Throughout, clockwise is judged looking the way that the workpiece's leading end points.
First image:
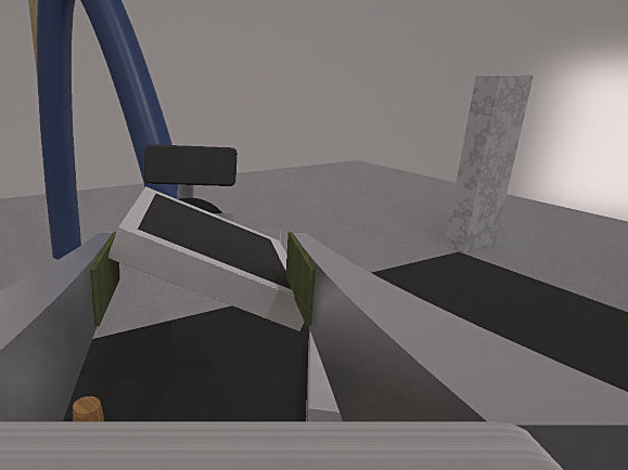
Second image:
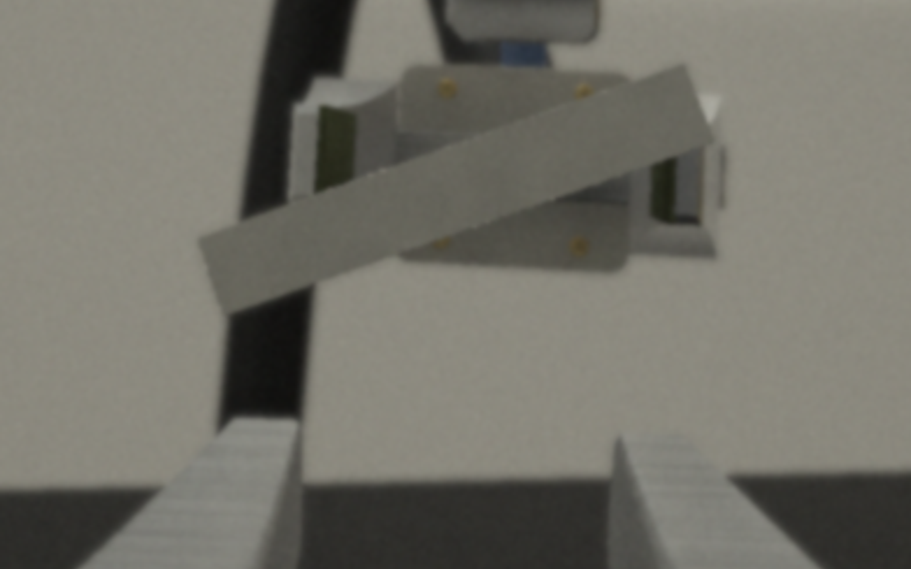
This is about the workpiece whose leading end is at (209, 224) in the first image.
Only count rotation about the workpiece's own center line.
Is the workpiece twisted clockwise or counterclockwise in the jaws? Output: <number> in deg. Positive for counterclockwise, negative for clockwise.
-22.4
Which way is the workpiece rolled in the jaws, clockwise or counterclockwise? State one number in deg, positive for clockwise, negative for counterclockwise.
22.4
